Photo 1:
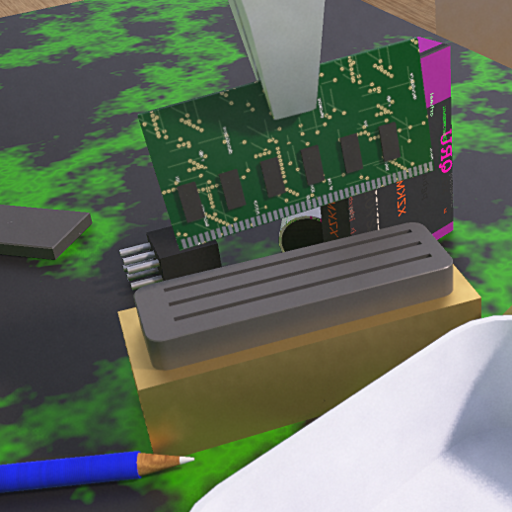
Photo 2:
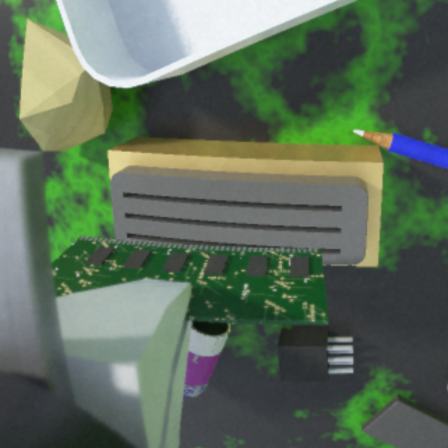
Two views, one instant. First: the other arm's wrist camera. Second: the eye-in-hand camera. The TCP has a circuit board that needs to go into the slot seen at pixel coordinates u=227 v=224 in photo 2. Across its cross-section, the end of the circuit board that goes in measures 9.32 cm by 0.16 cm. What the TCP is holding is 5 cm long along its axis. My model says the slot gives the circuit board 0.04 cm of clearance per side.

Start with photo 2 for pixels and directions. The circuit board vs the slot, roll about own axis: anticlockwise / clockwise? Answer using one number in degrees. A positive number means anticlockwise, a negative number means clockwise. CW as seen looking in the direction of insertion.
0

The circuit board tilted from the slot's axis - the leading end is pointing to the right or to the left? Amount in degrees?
Left, 5 deg

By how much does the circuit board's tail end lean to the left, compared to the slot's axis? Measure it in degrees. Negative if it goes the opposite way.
-5

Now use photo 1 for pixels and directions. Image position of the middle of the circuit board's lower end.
(311, 208)

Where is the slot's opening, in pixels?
(300, 272)

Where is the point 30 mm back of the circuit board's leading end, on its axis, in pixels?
(294, 131)

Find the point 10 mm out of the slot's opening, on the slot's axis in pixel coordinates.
(297, 248)

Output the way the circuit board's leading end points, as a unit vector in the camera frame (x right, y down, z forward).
[0.12, 0.82, 0.56]

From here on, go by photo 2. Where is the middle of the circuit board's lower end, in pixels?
(195, 246)

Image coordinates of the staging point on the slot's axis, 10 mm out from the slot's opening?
(221, 233)

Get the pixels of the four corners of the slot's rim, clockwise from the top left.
(127, 213), (337, 227), (337, 233), (128, 218)

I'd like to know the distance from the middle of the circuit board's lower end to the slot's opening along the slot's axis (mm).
24.8 mm

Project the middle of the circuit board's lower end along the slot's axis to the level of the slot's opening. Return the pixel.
(212, 223)

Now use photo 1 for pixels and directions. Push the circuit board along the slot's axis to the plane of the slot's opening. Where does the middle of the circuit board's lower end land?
(317, 268)

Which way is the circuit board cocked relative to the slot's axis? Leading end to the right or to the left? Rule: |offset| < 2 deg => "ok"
Right
